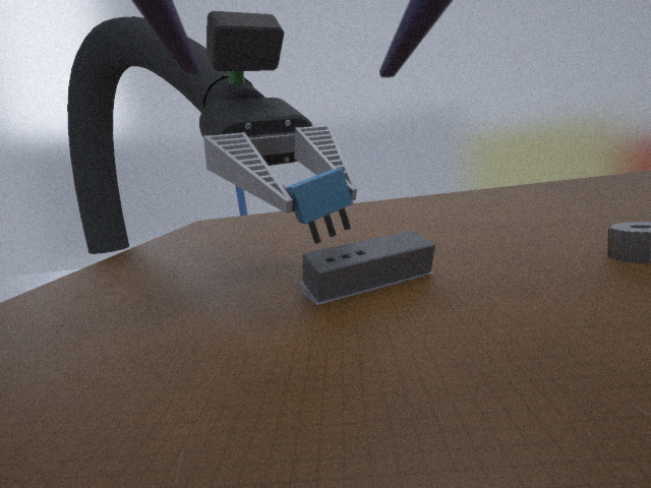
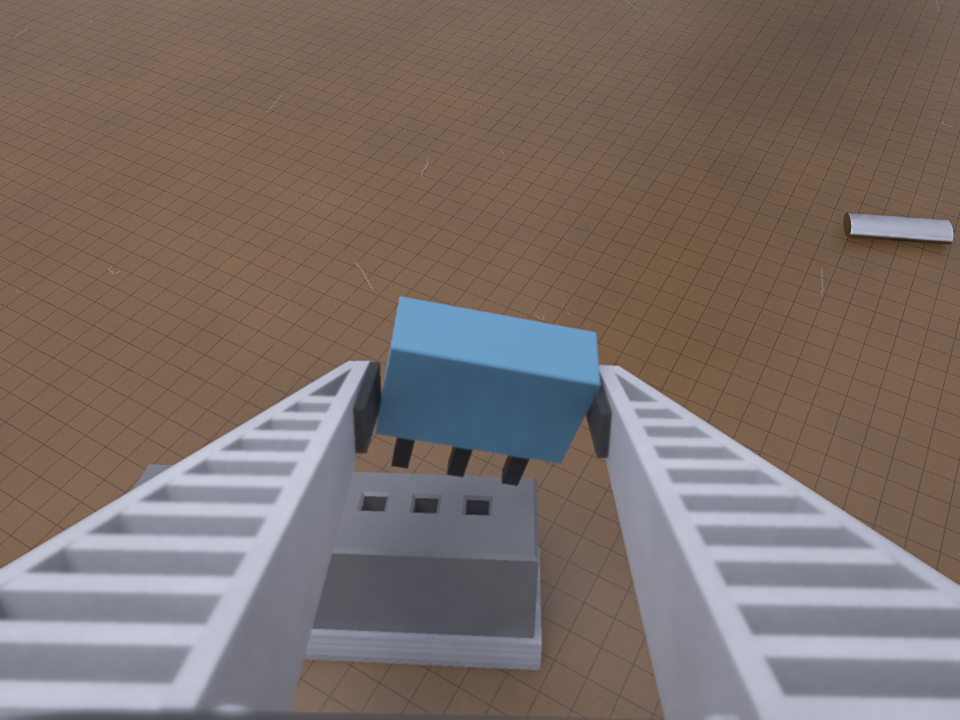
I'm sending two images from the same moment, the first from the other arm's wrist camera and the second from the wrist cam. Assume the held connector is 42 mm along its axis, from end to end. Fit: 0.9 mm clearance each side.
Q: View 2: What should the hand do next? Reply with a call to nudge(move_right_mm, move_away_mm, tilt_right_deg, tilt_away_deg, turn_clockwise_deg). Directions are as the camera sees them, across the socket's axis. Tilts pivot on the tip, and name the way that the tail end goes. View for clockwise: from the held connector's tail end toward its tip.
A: nudge(-6.8, 6.4, -11, 18, 2)
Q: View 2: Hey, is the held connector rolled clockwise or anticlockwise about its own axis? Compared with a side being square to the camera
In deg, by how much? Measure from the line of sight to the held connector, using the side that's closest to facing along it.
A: Anticlockwise, 12°
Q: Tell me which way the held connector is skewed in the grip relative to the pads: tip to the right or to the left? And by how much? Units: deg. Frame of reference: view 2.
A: Left, 11°
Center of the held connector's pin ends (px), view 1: (333, 235)
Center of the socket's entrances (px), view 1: (345, 255)
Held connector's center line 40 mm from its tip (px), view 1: (315, 179)
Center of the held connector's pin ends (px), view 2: (455, 469)
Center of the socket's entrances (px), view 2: (425, 503)
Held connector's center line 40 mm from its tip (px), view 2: (496, 345)
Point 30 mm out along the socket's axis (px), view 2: (421, 394)
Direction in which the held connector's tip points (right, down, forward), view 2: [-0.21, 0.66, 0.73]
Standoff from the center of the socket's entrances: 14.7 mm
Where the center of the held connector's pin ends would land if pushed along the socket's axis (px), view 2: (456, 521)
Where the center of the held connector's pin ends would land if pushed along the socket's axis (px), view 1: (332, 254)
